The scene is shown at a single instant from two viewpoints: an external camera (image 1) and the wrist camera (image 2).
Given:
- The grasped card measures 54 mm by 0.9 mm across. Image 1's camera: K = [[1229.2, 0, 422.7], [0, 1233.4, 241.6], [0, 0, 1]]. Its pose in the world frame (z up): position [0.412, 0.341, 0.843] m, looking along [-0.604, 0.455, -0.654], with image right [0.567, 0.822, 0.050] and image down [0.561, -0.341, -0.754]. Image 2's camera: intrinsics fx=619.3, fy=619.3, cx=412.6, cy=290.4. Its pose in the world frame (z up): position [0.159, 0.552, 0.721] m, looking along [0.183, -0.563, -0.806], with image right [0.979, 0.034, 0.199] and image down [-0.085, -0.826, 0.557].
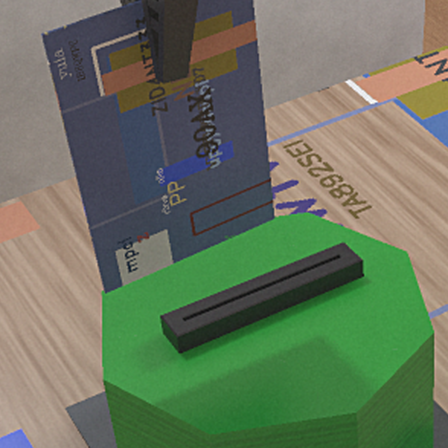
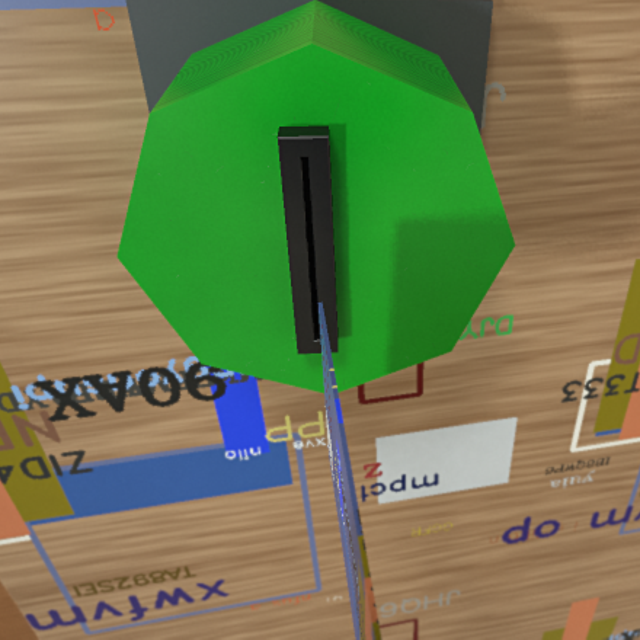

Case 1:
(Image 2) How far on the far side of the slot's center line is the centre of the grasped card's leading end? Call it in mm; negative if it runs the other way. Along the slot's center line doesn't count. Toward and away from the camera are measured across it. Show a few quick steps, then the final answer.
Image 2: leading end at (325,386), slot at (311,258)
Image 1: leading end at (192,254), slot at (264,286)
Let g be the gap along the axis, d the offset away from image 2's camera, and s the offset to the right in image 2
s ≈ 4.1 mm
In image 2 it looks 31.6 mm out along the axis: 0.52 g + 0.85 d - 0.02 s = 31.6
In image 1 it looks 11.0 mm out along the axis: 0.78 g - 0.23 d - 0.58 s = 11.0
Solving: g = 23.8 mm, d = 22.7 mm
So: 22.7
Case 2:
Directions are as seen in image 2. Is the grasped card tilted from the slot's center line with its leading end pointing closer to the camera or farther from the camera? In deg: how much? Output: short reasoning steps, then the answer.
If it were straight, the grasped card would be seen about 43° from end-on
It's seen about 47° from end-on
Its tail end leans 47 - 43 = 4° farther from the camera, so its leading end points closer to the camera
So: closer, 4°
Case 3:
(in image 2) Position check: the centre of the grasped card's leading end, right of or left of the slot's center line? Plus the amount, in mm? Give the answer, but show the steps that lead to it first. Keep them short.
Leading end at (325,386), slot at (311,258)
Gap along the axis ≈ 23.8 mm
Pushed straight in, it lands at (325,327)
Its miss has a component of 15.4 px right
Scale that way ≈ 3.76 px/mm
Offset = 15.4 / 3.76 = 4.1 mm
So: right, 4.1 mm
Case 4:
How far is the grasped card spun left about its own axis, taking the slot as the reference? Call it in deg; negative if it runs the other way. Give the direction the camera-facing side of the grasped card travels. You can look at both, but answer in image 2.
0
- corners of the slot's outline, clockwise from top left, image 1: (184,316), (336,255), (339,257), (187,319)
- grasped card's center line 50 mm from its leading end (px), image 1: (169,116)
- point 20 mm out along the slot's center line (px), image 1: (259,233)
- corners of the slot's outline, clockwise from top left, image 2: (301,160), (308,160), (319,338), (314,338)
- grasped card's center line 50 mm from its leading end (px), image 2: (356,580)
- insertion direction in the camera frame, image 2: [-0.12, -0.56, 0.82]
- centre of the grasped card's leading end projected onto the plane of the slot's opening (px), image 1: (201,318)
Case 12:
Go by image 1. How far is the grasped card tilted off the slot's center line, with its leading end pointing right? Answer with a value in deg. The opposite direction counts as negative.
1
